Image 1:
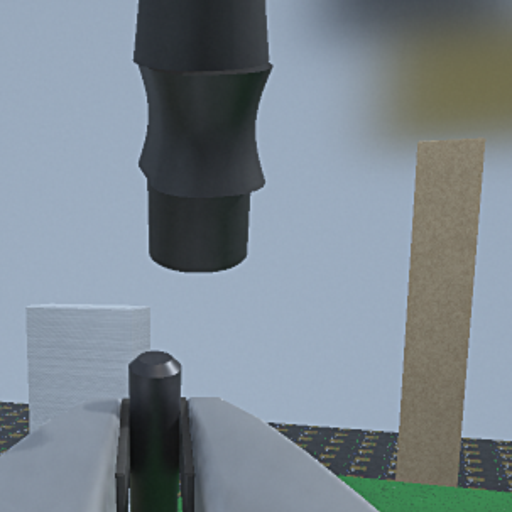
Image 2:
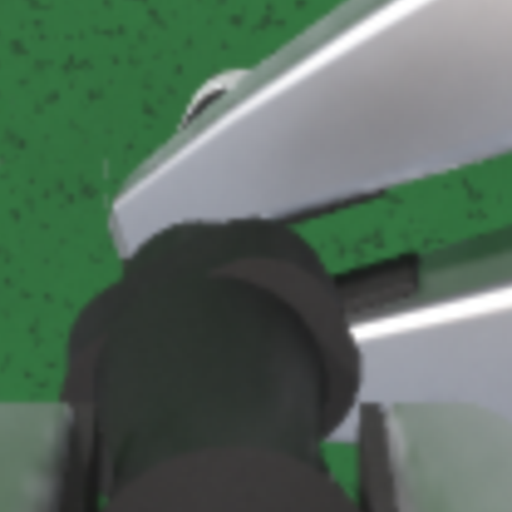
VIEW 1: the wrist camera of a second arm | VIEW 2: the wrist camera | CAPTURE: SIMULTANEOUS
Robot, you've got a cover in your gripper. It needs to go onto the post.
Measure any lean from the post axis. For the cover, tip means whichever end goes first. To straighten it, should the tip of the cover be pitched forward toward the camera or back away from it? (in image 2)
The tip should be pitched forward toward the camera.
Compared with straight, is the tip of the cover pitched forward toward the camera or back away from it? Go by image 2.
The tip is pitched back away from the camera.
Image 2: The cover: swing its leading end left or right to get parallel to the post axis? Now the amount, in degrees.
Right, 5°
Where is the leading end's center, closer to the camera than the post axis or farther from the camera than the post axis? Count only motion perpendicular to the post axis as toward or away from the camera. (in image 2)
Closer
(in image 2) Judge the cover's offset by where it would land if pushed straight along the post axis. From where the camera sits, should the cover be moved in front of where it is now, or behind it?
behind
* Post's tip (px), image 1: (155, 357)
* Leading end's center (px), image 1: (198, 254)
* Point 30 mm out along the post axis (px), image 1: (156, 141)
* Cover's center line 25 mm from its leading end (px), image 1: (201, 39)
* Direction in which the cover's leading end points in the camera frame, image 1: [0.01, 0.83, 0.56]
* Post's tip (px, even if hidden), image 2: (180, 330)
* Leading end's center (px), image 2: (201, 303)
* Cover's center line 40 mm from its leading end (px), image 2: (219, 476)
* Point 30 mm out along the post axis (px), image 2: (142, 445)
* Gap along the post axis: 16.9 mm
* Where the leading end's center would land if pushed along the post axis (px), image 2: (217, 250)
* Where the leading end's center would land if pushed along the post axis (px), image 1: (194, 372)
